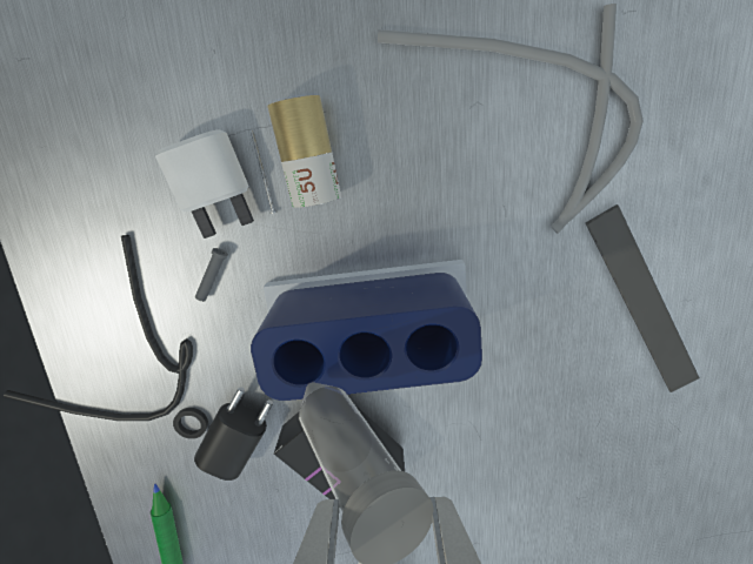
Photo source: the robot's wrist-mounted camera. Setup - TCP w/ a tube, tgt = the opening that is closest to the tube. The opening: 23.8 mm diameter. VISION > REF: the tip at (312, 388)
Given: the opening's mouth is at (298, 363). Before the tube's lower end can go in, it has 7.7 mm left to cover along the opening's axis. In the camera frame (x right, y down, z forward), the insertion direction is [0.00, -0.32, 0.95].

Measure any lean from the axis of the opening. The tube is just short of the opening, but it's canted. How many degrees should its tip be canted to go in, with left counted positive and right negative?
-22°
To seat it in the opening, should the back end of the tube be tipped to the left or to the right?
left
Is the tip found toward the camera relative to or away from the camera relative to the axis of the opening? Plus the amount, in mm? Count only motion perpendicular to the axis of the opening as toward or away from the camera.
Away, 6 mm
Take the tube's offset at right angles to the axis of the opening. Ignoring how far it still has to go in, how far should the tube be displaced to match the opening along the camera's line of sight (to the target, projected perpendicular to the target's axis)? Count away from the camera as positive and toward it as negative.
-6 mm
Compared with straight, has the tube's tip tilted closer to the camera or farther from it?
Farther from the camera.
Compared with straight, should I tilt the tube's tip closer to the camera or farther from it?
Closer to the camera.
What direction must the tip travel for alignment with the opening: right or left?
Left
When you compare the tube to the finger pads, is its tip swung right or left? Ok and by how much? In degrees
Left, 23°
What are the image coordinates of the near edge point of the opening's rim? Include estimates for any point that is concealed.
(304, 341)
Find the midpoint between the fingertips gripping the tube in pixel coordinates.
(384, 502)
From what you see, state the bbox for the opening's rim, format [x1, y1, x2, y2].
[273, 340, 323, 385]
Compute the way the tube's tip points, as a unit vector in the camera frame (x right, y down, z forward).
[-0.40, -0.26, 0.88]
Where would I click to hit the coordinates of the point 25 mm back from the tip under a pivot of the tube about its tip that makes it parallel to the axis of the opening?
(304, 421)
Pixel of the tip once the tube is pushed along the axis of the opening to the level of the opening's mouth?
(314, 379)
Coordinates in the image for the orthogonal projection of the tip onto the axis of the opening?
(295, 372)
